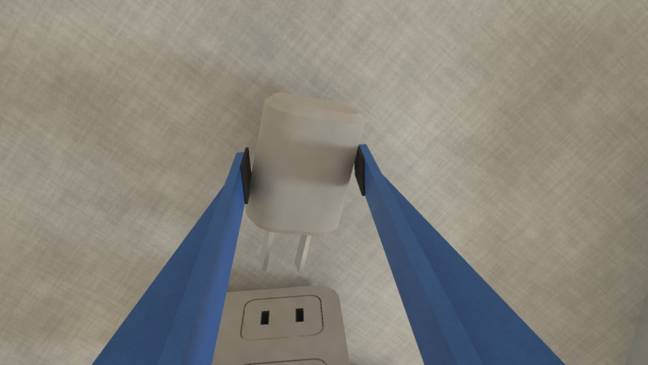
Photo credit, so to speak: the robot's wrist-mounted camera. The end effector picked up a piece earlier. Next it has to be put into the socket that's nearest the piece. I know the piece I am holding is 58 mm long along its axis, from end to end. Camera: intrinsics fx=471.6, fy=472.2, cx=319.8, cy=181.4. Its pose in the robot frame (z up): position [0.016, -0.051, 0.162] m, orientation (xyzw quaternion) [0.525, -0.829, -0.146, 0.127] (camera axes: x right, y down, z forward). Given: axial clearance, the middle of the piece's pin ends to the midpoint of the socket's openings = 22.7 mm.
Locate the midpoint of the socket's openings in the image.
(282, 316)
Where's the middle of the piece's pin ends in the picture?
(280, 267)
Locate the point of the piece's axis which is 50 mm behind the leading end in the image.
(311, 127)
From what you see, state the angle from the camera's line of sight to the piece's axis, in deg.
60°
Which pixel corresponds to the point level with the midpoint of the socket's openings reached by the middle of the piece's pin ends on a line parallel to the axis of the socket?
(285, 321)
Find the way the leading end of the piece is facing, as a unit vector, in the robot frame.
[-0.79, 0.61, 0.03]
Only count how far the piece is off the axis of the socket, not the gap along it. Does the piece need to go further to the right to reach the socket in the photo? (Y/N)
N
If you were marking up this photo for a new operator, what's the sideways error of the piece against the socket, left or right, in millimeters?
Right, 1.0 mm
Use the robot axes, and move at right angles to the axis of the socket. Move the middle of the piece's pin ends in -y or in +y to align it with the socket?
+y
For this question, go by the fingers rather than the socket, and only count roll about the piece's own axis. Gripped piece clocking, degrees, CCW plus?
+13°
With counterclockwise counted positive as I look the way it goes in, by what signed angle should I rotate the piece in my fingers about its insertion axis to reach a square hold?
-13°
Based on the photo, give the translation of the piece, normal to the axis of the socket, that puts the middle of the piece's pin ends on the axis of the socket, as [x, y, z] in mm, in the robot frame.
[0.5, 1.2, -3.1]
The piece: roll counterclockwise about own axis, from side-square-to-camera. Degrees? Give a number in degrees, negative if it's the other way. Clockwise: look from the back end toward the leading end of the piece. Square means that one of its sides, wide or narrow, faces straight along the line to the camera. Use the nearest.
18
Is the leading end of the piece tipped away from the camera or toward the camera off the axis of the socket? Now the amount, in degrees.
toward, 1°
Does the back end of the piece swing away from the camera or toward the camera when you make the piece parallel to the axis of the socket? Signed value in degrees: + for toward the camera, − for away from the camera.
1
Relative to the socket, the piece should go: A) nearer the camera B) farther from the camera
B
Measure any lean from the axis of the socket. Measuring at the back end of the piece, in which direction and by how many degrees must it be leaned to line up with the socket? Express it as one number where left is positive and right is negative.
+16°
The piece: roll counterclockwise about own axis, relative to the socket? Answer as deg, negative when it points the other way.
12
